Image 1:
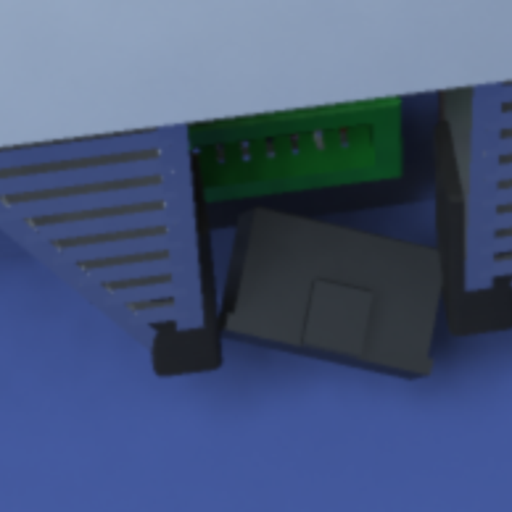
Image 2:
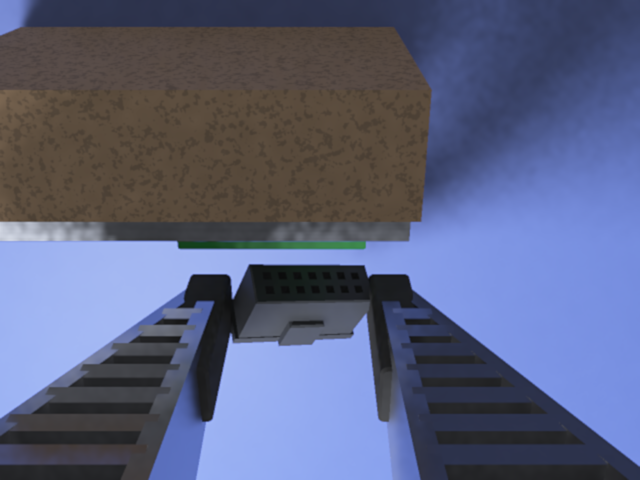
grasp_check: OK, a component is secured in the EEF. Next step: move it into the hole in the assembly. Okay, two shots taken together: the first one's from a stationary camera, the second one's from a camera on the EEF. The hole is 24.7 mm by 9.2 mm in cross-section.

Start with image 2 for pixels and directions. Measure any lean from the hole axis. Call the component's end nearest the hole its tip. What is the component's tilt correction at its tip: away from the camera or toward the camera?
The tip needs 26.2° away from the camera.
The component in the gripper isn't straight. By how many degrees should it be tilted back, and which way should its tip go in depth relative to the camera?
26.2°, tip away from the camera
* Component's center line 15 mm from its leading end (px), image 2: [290, 320]
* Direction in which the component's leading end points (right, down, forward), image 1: [0.18, -0.98, 0.10]
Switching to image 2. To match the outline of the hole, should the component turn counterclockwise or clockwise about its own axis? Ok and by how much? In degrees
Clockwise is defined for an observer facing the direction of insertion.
Counterclockwise, 17.1 deg
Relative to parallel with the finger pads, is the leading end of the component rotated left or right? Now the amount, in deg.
Right, 19.3 deg
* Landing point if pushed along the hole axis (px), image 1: [329, 153]
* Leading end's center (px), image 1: [343, 231]
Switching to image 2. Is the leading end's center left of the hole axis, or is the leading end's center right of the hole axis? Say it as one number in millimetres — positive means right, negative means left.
7
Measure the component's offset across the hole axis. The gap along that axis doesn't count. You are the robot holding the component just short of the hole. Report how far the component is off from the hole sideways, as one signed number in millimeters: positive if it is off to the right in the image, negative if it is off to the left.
+7 mm
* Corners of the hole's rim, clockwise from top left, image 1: [167, 150], [373, 123], [374, 165], [172, 192]
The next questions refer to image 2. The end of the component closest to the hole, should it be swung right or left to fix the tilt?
It should be swung left.
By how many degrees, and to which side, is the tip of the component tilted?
18.2° to the right
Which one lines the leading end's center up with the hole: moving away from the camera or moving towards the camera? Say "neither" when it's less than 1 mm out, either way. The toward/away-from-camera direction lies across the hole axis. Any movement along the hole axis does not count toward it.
neither
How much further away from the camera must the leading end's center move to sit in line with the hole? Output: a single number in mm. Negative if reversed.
0
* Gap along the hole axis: 12 mm
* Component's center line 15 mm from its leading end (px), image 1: [319, 352]
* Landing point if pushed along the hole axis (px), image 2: [313, 227]
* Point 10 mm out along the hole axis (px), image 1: [284, 226]
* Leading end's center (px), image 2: [313, 282]
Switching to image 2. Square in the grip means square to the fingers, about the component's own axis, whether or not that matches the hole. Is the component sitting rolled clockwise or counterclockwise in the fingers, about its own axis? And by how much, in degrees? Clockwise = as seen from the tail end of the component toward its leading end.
Clockwise, 12.7 deg
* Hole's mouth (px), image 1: [272, 158]
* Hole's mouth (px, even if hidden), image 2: [274, 229]
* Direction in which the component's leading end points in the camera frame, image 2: [0.33, -0.57, -0.75]
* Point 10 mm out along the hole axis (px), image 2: [276, 277]
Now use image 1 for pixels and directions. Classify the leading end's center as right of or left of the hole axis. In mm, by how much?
Right, 7 mm
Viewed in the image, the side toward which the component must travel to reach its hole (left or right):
Left
